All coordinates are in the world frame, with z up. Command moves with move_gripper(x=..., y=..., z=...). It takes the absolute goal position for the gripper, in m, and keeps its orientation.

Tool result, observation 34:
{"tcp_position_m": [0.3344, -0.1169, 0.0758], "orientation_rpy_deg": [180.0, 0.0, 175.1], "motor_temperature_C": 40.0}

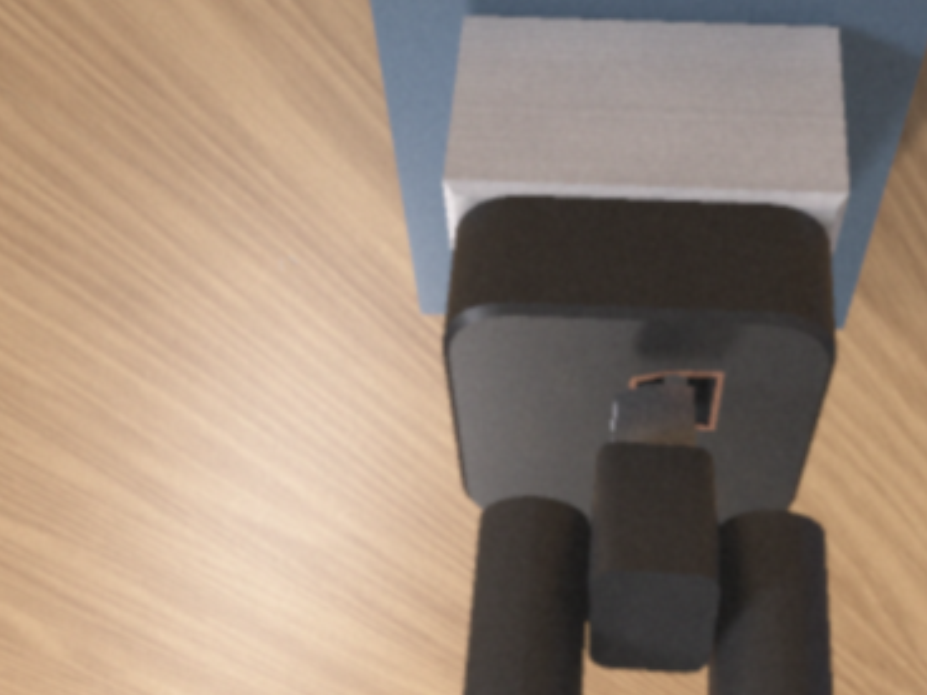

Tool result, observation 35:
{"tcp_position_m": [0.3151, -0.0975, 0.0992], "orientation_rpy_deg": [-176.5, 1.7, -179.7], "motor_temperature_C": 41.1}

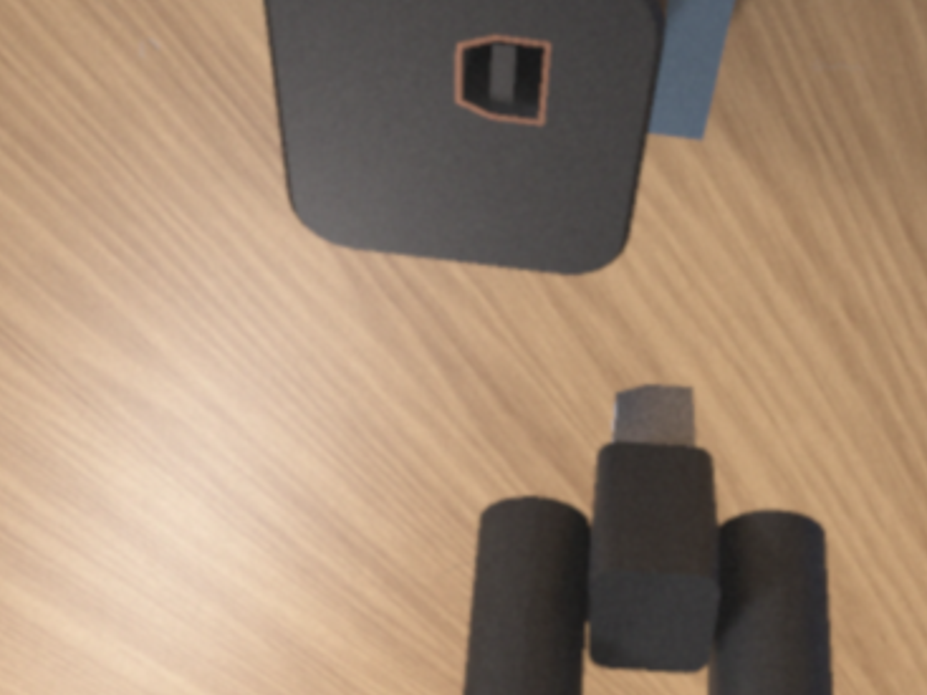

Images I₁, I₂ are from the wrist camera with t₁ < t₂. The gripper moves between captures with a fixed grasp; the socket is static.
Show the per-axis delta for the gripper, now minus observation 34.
[-0.0193, 0.0194, 0.0234]
